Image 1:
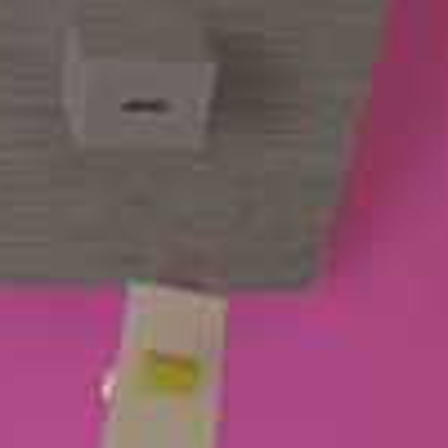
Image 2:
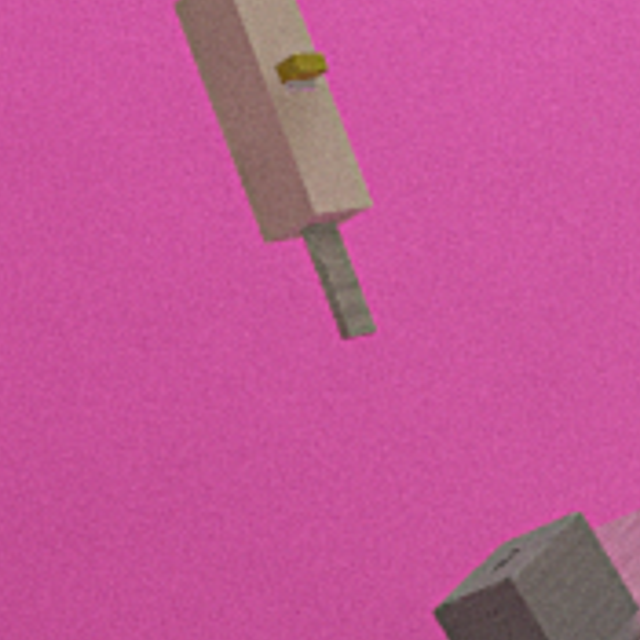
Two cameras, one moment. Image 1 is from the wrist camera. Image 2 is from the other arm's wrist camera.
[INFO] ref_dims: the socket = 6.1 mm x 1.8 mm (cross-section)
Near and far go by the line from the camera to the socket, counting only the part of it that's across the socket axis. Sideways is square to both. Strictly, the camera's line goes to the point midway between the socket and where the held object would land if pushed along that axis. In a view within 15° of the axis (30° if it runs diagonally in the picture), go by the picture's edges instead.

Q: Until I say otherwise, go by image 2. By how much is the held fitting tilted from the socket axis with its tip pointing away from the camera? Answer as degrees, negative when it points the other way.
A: -11

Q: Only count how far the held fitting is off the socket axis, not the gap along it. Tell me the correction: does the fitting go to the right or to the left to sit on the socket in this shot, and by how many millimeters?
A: To the right, 1 millimeter

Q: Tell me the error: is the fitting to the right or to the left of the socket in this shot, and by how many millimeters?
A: To the left, 1 millimeter

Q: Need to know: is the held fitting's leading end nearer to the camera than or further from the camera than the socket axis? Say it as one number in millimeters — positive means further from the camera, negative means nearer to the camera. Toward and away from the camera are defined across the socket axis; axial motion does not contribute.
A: +3

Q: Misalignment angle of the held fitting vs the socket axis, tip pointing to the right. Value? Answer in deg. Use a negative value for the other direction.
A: -11
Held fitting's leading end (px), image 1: [180, 255]
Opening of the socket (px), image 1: [147, 107]
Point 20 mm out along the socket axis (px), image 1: [179, 189]
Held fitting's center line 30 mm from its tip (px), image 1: [158, 425]
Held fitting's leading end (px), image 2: [361, 335]
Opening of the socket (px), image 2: [505, 559]
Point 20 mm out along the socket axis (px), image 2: [415, 412]
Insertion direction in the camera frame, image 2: [0.51, 0.81, 0.29]
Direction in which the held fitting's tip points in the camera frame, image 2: [0.35, 0.93, 0.10]
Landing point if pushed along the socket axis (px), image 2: [498, 558]
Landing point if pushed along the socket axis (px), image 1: [132, 121]

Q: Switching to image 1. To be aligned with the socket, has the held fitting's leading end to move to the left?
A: No
